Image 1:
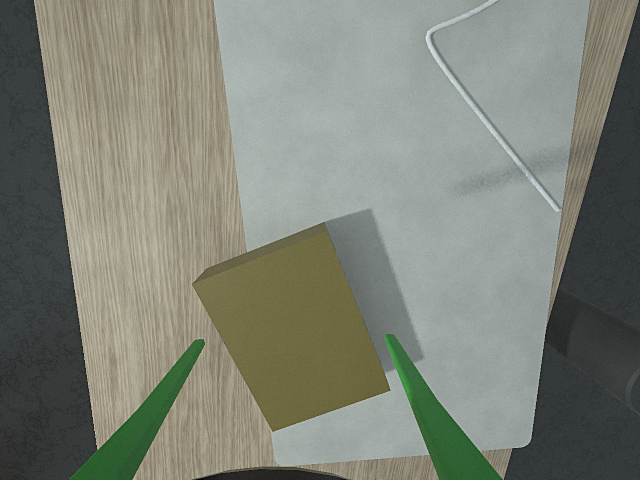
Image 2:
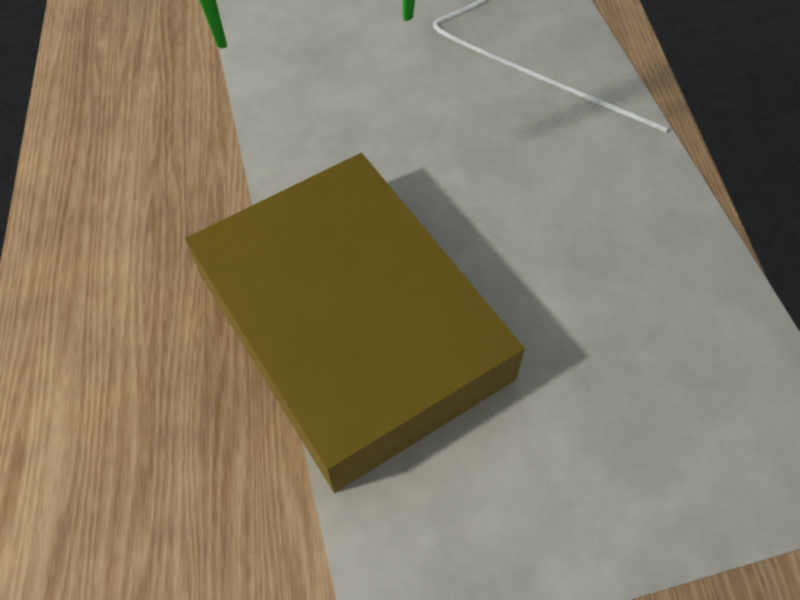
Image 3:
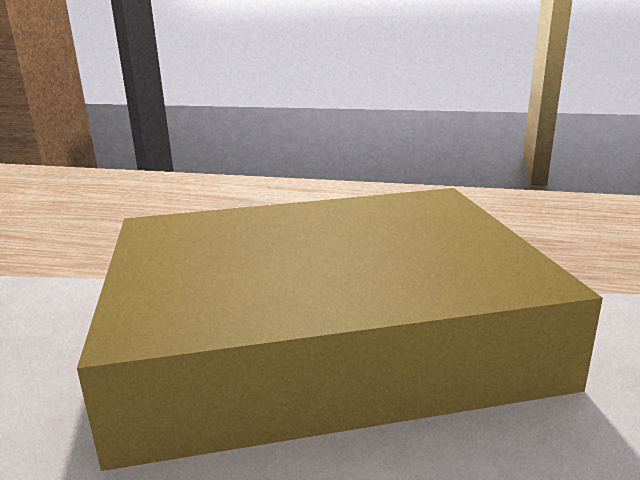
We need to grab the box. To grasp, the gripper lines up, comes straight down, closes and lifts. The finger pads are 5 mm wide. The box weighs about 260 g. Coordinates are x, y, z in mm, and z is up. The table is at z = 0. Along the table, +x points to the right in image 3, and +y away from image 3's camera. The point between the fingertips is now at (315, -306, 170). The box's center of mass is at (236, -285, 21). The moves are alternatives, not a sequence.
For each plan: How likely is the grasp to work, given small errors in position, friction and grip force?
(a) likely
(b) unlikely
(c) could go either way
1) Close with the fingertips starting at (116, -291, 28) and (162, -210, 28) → b
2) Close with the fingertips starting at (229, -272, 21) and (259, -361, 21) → b
